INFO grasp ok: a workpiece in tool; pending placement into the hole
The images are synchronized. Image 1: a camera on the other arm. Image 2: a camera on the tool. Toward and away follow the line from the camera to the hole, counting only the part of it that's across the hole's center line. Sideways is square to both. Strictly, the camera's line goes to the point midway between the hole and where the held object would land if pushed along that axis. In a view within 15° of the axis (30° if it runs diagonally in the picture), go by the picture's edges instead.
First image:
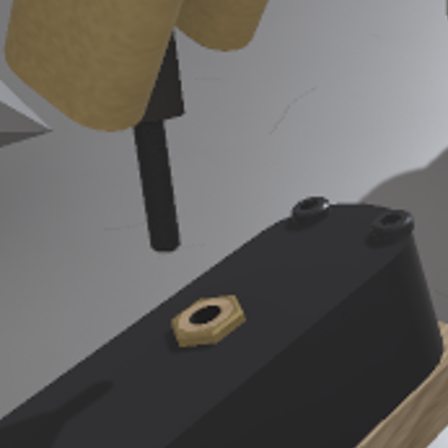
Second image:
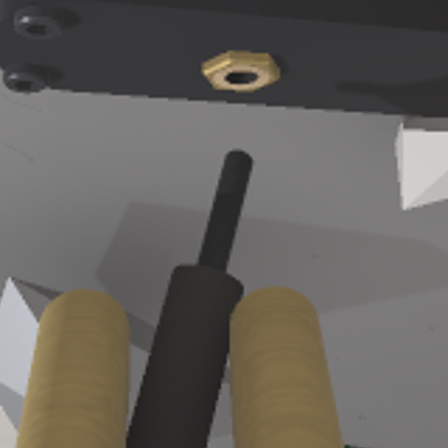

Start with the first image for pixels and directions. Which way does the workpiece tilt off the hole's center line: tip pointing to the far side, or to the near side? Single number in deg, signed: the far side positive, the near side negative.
-6
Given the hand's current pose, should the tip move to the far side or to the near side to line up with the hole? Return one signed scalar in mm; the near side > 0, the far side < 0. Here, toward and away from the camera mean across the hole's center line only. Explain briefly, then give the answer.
The first image: tip at (166, 249), hole at (205, 315)
The second image: tip at (240, 154), hole at (241, 77)
Let g be the gap along the axis, d the offset away from the first image's camera, and s the offset to the right in the first image
s ≈ -1.3 mm
In the first image it looks 10.1 mm out along the axis: 0.89 g + 0.47 d = 10.1
In the second image it looks -0.5 mm across the axis (right is positive): -0.7 d - 0.72 s = -0.5
Solving: g = 10.3 mm, d = 2.1 mm
Final answer: 2.1
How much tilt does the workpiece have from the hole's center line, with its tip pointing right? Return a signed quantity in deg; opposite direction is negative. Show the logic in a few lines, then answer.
Tip at (166, 249)
10 mm back along its center line: (155, 176)
If it were straight, that would be at (137, 183)
The difference has a component of 19.9 px right
At about 7.8 px/mm, that's 19.9 / 7.8 = 2.6 mm
Its rear end leans asin(2.6 / 10) = 15° that way, so its tip points left
Final answer: -15
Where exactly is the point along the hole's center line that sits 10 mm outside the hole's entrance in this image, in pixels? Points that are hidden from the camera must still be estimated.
(179, 254)
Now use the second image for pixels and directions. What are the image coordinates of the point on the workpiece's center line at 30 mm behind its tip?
(183, 374)
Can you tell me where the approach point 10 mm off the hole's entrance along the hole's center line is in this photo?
(243, 145)
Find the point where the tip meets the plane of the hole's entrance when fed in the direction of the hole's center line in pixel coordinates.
(238, 84)
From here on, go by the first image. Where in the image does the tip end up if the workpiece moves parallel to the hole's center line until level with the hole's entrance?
(194, 312)
